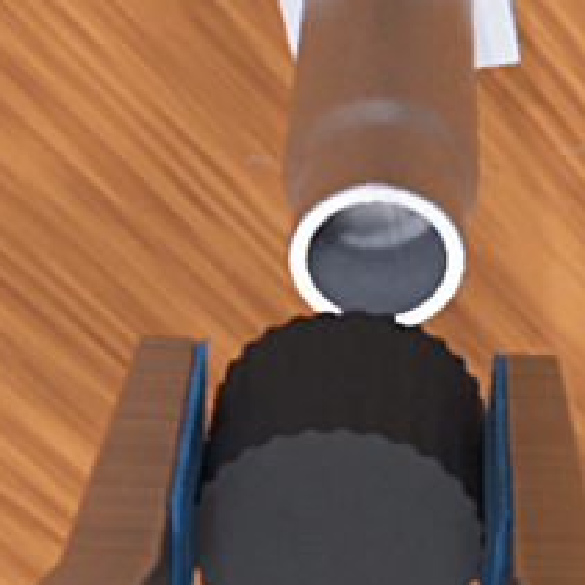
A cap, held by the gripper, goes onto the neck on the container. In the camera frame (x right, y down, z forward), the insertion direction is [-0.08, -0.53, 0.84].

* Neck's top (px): [377, 260]
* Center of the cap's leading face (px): [351, 419]
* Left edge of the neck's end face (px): [288, 256]
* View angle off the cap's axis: 38 deg
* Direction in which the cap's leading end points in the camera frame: [-0.05, -0.52, 0.85]
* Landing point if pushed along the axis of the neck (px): [360, 256]
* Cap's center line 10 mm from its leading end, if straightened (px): [346, 498]
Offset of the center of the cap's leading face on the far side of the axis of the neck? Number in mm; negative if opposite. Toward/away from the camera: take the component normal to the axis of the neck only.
-0.4
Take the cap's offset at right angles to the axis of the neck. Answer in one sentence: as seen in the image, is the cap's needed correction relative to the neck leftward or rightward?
Its needed correction is rightward.
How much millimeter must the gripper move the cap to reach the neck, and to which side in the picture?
1.6 mm to the right
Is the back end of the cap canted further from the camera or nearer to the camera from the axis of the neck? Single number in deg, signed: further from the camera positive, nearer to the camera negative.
-1
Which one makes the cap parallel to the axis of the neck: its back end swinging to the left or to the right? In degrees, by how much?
2 deg right
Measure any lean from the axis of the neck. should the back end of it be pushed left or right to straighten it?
right
